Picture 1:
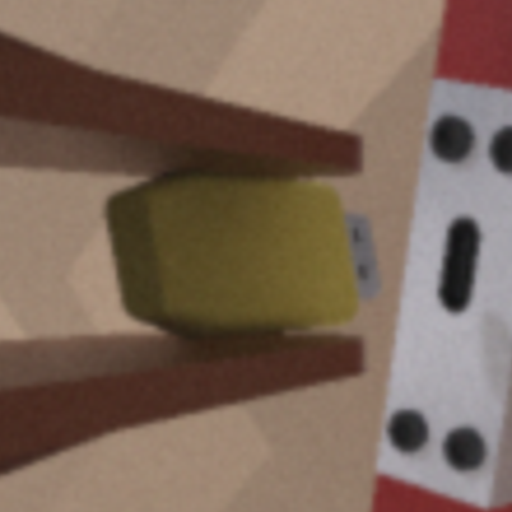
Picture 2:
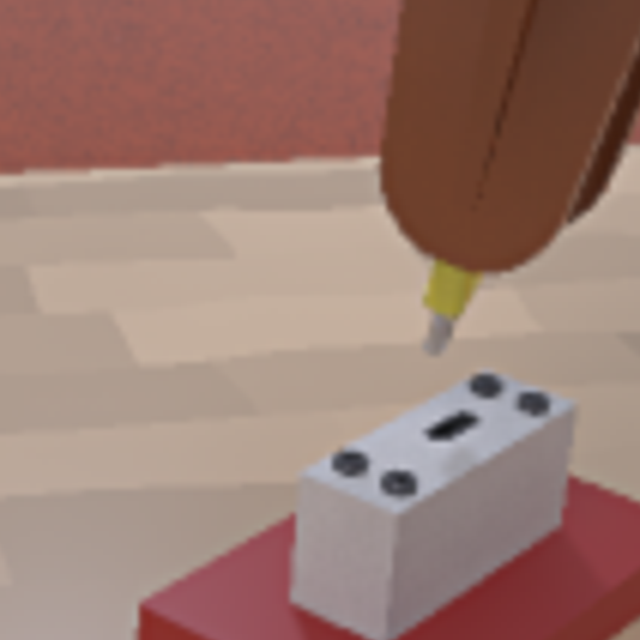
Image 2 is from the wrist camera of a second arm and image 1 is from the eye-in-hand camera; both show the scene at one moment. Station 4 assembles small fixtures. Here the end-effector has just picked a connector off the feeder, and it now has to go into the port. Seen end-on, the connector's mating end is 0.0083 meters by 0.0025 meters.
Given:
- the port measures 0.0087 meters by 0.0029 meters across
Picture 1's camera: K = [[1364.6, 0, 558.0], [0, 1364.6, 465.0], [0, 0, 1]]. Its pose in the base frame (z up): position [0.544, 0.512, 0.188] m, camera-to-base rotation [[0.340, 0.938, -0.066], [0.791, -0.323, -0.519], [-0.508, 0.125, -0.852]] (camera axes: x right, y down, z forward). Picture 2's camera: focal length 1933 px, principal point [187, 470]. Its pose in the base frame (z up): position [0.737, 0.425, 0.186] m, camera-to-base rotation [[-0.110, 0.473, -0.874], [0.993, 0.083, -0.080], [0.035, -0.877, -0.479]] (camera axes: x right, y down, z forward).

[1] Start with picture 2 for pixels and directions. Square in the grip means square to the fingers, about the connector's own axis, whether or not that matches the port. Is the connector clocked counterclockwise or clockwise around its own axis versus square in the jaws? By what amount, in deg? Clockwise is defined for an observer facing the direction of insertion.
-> Counterclockwise, 10 deg
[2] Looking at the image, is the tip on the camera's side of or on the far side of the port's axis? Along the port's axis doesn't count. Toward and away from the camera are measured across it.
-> Far side
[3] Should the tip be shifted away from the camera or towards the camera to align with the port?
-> Towards
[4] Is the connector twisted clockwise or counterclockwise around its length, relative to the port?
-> Counterclockwise
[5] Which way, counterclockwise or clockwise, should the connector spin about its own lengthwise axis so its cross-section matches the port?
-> Clockwise
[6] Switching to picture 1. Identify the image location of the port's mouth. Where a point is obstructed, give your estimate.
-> [459, 265]
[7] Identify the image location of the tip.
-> [365, 256]
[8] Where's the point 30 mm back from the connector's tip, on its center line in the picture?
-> [168, 255]
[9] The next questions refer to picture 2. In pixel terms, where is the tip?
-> [437, 343]
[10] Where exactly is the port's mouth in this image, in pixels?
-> [452, 426]
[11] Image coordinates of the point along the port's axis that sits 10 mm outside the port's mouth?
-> [460, 356]
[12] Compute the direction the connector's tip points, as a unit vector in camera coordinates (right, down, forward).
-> [-0.17, 0.82, 0.54]
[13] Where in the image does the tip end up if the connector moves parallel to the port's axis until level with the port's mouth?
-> [429, 417]
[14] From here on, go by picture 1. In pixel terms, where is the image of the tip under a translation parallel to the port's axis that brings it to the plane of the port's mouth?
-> [430, 256]
